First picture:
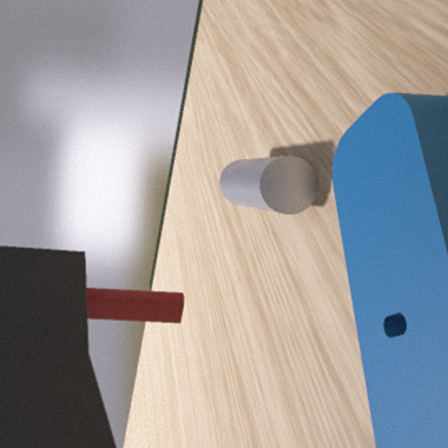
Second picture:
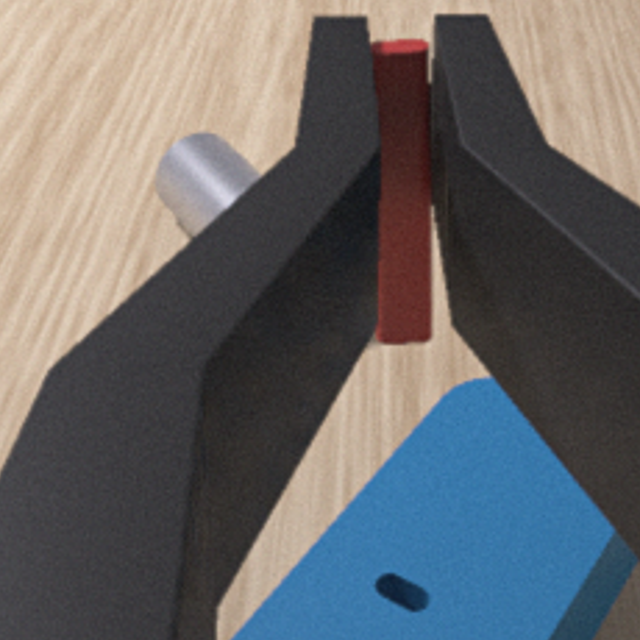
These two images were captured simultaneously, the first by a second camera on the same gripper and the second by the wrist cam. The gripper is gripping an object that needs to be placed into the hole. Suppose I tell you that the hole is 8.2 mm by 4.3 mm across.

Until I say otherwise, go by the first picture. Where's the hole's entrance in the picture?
[394, 325]
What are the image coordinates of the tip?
[181, 308]
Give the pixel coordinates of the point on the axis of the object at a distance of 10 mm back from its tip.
[132, 305]
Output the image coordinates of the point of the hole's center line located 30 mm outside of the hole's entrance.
[245, 316]
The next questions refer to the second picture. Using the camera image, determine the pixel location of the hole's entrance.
[402, 592]
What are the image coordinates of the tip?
[404, 336]
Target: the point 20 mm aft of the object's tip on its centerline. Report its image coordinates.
[401, 199]
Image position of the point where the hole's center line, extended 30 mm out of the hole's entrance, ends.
[400, 421]
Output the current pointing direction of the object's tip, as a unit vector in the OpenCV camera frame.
[0.04, 0.91, 0.41]
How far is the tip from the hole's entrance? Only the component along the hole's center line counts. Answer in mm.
42.8 mm
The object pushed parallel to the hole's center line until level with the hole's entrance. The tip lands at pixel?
[406, 588]
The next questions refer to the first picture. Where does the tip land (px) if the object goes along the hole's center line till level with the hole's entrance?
[394, 320]
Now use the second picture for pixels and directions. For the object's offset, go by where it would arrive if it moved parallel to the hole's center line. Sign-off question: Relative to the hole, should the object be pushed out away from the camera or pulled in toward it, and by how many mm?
In toward the camera, 0.7 mm
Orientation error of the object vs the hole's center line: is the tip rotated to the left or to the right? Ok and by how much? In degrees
1° right
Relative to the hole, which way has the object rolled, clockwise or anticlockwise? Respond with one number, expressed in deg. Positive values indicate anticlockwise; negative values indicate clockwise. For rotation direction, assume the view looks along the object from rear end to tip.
36
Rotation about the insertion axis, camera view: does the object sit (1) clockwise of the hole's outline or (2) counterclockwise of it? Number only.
2
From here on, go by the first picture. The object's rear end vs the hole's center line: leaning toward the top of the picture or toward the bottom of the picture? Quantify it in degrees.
1° down
